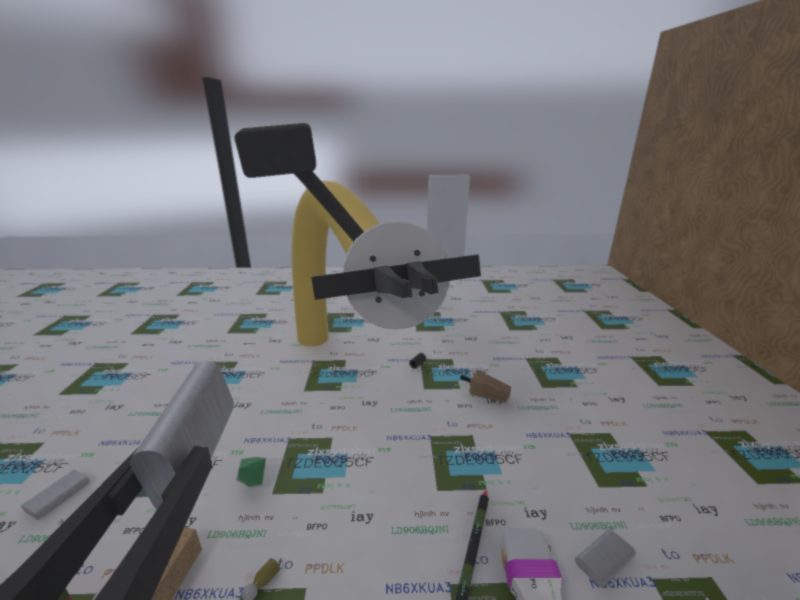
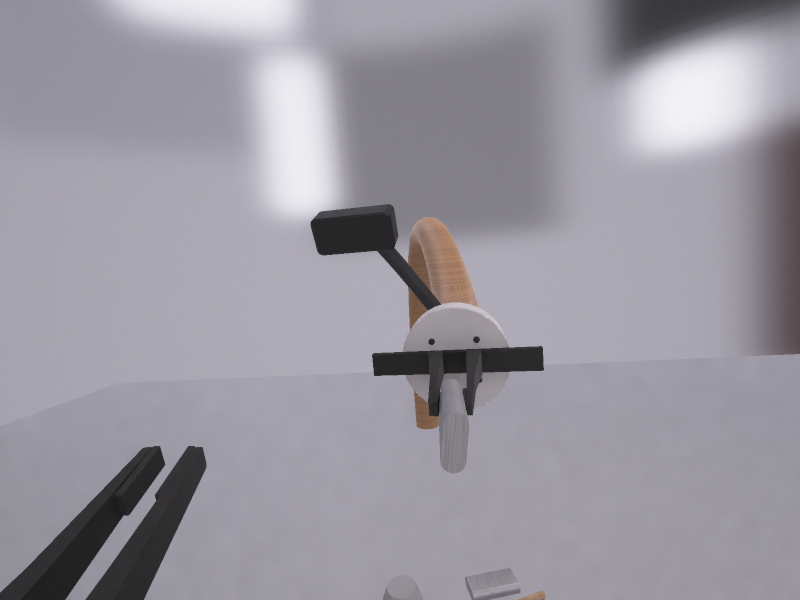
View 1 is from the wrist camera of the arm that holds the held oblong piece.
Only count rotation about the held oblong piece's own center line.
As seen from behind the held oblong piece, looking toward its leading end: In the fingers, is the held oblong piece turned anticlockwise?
Yes
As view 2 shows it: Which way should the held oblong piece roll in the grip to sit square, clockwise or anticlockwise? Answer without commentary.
Anticlockwise
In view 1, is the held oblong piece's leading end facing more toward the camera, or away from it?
Away
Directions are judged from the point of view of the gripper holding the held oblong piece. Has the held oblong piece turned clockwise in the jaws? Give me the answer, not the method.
No
